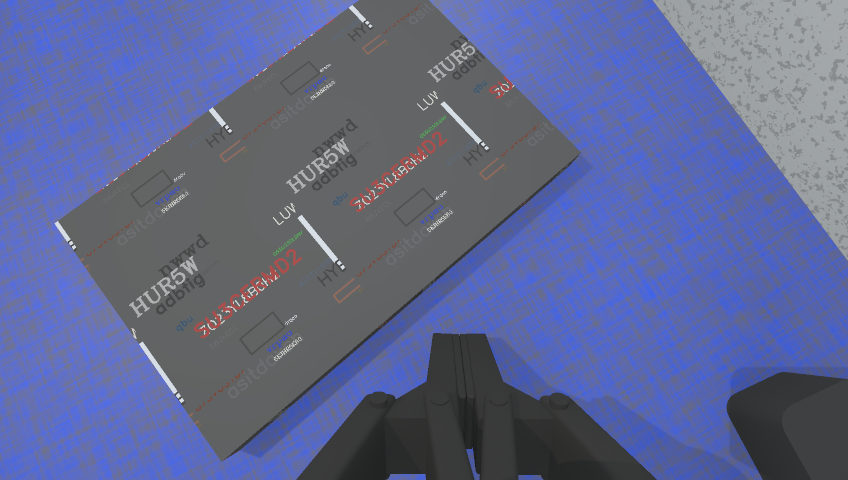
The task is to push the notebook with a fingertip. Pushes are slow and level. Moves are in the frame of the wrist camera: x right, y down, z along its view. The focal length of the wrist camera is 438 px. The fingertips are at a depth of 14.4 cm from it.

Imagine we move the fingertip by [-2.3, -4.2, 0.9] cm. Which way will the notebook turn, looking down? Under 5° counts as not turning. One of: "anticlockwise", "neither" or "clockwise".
anticlockwise
